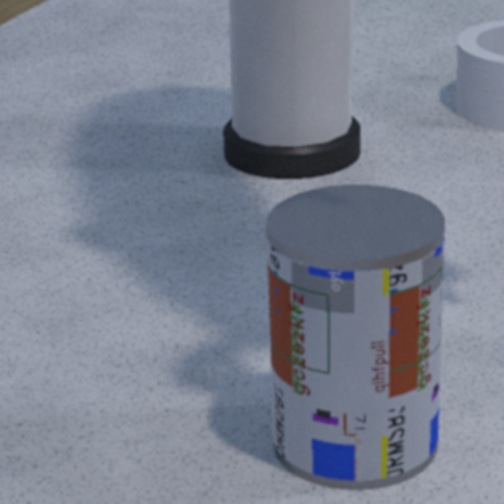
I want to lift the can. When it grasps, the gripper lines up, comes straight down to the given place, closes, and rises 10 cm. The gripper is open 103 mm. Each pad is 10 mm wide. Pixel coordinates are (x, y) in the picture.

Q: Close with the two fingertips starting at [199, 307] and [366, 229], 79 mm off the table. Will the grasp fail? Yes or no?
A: Yes
